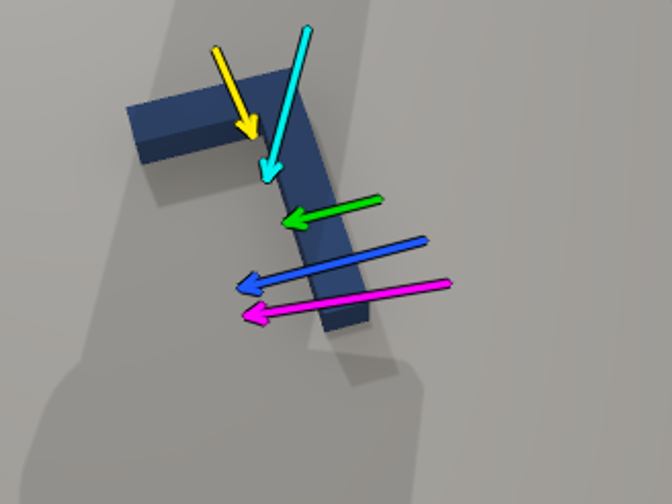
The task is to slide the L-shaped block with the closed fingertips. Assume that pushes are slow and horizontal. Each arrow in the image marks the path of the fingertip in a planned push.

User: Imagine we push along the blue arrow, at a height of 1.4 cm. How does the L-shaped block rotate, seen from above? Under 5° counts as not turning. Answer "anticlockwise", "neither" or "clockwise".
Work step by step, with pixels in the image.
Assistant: The push goes from (424, 240) to (241, 288).
In the image, it goes mostly left.
The center of mass is at (271, 171). Projected to the push's height, it's at (270, 166).
The push's line passes below the center of mass.
Pushing left, below the center of mass, turns it clockwise.
Answer: clockwise
